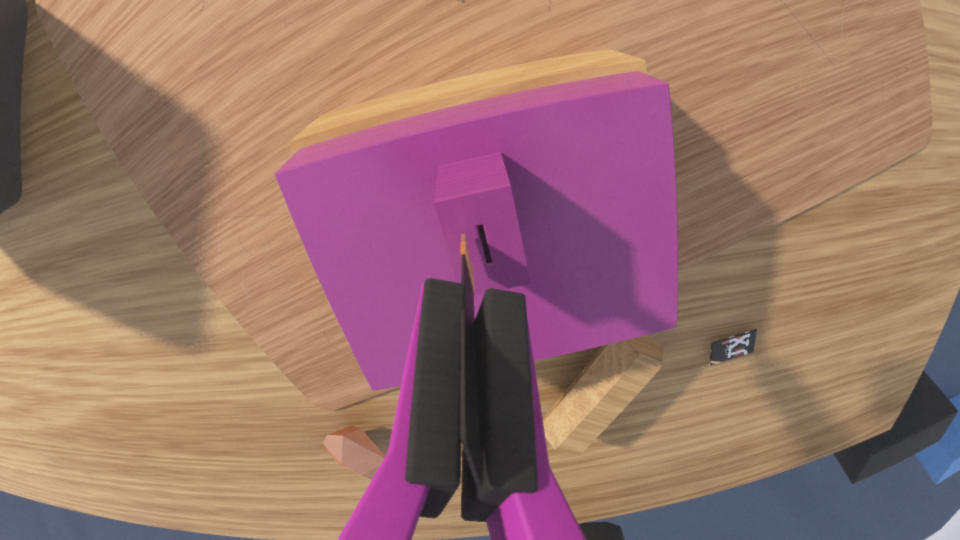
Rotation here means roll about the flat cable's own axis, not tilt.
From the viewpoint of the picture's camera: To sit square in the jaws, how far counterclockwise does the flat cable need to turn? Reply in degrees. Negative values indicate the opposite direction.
-24
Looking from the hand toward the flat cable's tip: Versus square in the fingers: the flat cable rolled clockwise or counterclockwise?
counterclockwise
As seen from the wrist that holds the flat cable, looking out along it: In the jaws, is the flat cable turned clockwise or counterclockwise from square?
counterclockwise
